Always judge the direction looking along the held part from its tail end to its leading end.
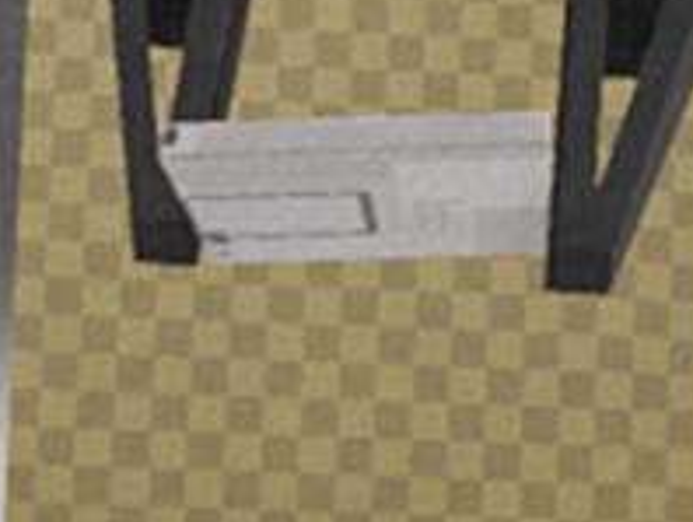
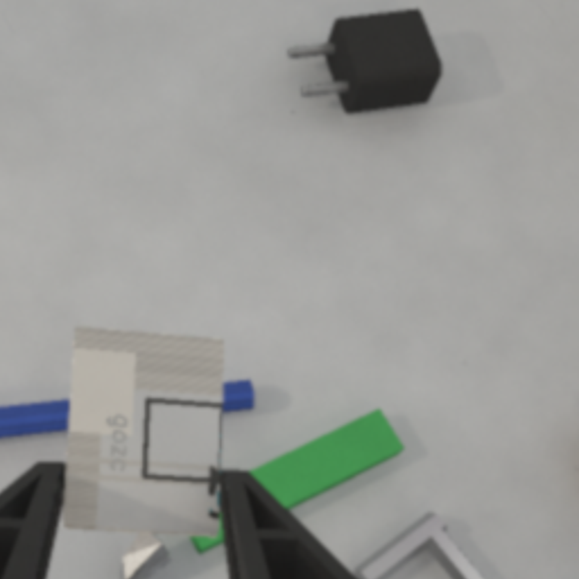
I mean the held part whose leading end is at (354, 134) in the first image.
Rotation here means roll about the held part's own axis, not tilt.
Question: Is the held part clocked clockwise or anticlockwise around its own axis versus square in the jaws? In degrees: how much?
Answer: Clockwise, 6 degrees
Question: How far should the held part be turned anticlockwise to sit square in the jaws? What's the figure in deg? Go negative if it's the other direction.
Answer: +6
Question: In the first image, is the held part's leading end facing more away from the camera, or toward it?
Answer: Toward
